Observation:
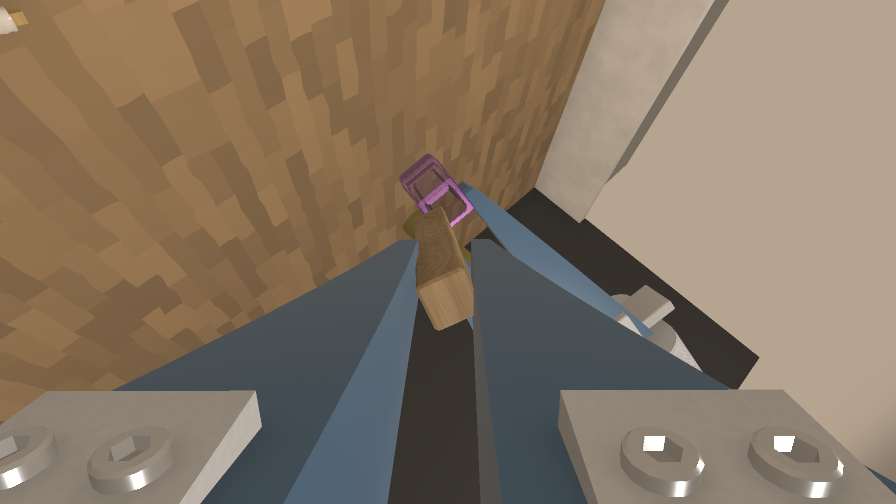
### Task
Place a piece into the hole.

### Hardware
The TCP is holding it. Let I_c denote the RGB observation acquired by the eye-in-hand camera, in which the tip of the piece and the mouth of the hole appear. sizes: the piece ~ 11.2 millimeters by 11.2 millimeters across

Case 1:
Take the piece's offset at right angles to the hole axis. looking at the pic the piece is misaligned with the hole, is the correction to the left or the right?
to the right

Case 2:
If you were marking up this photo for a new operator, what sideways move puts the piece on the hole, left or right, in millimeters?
Right, 6.6 mm

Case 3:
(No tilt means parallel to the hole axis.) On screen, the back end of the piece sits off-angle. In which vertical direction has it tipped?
Up

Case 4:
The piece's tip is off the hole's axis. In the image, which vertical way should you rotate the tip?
Up

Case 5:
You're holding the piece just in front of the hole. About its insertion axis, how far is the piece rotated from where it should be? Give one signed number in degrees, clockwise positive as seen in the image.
+14°

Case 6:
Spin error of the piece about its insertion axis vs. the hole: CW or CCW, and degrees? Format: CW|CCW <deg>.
CW 14

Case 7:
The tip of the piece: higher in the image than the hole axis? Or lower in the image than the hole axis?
Lower

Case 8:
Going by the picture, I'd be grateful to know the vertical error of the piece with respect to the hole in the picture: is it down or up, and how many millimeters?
Down, 4.1 mm

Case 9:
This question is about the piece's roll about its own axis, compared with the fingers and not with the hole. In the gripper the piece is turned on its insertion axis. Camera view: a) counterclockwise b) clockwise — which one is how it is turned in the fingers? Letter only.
a

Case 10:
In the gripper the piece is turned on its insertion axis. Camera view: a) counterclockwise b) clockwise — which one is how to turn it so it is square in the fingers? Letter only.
b

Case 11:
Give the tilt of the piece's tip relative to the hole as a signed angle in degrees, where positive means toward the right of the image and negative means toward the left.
+8°

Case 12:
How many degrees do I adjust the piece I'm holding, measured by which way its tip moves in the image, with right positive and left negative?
-8°

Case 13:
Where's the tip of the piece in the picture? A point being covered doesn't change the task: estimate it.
[434, 225]

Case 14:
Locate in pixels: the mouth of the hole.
[446, 206]

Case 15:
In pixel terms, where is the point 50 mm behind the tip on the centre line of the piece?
[441, 263]

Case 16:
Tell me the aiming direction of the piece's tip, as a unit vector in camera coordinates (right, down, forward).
[-0.07, -0.26, 0.96]

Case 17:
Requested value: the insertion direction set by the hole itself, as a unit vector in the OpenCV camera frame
[-0.21, -0.35, 0.92]

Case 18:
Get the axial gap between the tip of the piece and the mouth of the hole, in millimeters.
10.0 mm

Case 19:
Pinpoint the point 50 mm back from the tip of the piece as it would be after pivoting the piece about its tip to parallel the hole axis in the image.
[467, 279]

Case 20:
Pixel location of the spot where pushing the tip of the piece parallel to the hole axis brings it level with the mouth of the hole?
[429, 217]

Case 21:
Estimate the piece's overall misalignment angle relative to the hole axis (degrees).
10 deg
